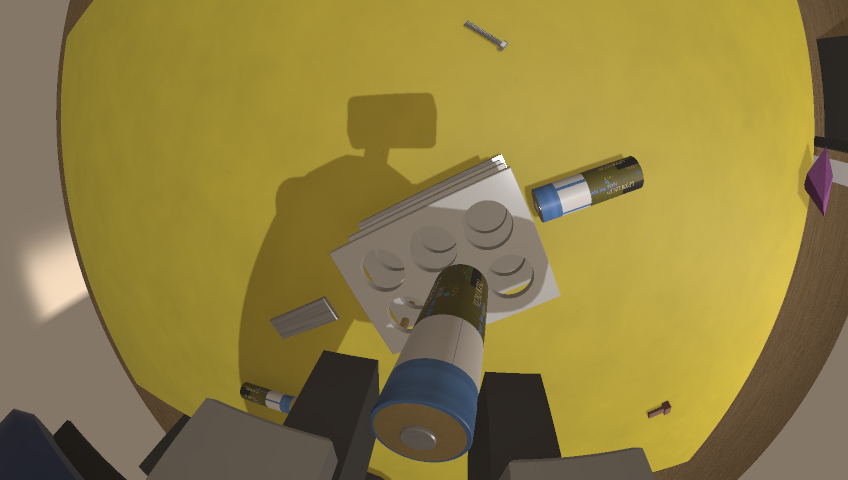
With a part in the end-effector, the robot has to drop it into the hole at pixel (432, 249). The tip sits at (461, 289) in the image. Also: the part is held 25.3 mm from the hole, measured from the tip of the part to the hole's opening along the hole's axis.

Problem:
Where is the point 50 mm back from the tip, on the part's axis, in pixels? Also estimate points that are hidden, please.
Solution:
(438, 373)
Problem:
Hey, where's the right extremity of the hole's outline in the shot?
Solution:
(456, 254)
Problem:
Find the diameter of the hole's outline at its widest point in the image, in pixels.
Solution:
50 px
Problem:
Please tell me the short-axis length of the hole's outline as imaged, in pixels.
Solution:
46 px
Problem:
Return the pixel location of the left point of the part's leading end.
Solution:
(435, 282)
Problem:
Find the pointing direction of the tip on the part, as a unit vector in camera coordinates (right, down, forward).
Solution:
[0.22, -0.27, 0.94]
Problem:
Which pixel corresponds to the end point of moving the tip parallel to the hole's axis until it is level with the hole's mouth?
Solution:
(463, 263)
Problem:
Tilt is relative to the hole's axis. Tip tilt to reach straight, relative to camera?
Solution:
2° toward the camera.
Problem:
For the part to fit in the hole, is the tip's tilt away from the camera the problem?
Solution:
Yes
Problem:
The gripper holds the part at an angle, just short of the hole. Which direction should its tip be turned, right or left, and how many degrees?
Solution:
Left, 5 degrees
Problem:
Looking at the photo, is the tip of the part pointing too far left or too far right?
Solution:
It's pointing too far right.
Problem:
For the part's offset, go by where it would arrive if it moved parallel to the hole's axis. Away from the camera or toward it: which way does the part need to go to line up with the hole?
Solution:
toward
